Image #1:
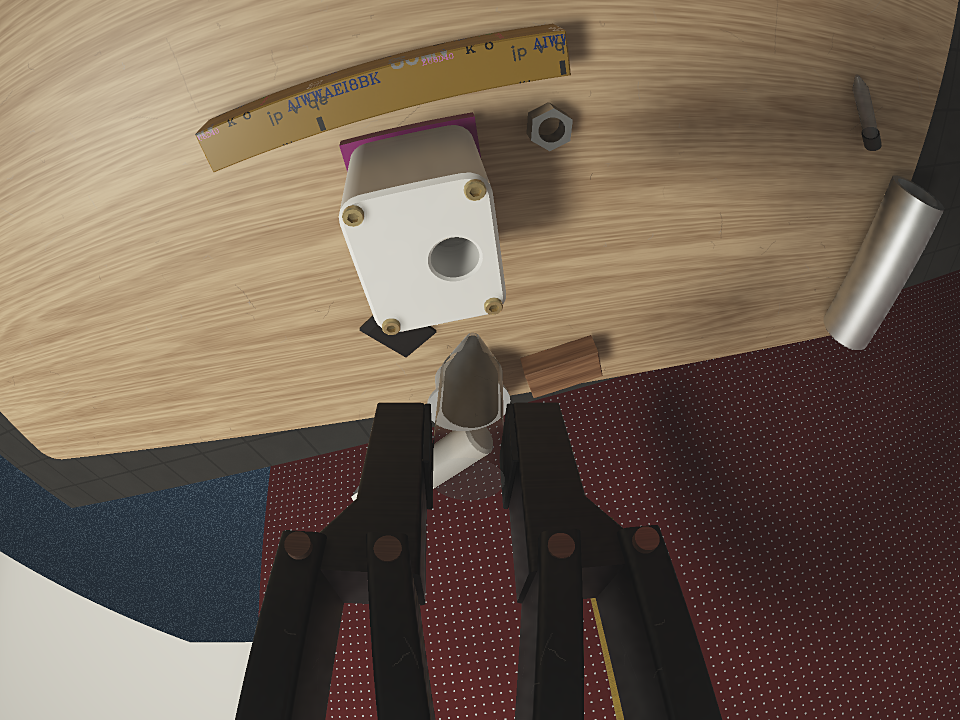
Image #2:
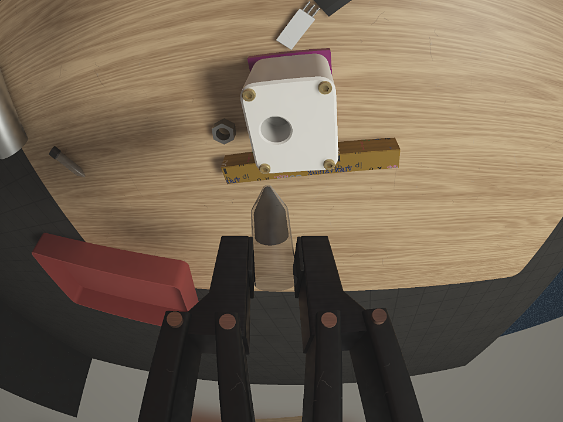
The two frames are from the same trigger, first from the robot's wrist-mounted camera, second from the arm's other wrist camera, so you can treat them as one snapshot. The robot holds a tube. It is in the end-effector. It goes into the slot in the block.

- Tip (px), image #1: (472, 338)
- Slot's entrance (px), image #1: (455, 259)
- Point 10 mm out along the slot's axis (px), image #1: (458, 277)
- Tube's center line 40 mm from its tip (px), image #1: (468, 459)
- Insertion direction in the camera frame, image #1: [-0.14, -0.72, 0.68]
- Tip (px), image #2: (267, 187)
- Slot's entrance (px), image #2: (275, 130)
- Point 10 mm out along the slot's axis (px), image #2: (274, 140)
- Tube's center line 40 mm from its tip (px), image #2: (274, 269)
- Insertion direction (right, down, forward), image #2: [0.06, -0.72, 0.69]
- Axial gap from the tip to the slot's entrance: 42.7 mm
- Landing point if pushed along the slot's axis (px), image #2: (274, 136)
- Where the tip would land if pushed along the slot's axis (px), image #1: (456, 249)
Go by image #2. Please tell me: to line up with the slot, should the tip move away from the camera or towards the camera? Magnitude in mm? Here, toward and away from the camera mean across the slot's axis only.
Towards, 4.0 mm
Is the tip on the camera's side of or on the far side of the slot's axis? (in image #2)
Far side
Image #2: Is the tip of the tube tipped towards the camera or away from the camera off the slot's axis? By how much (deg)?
Towards, 4°
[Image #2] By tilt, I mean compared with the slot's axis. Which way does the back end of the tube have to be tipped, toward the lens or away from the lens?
Toward the lens
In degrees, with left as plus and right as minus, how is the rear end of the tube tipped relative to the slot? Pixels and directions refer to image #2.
-9°
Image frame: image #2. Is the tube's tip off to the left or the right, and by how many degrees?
The left, 9°
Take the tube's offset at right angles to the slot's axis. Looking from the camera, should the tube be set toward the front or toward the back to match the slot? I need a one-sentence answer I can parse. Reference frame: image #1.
It should be set toward the back.
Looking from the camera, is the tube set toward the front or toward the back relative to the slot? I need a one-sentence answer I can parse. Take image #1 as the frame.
It is set toward the front.
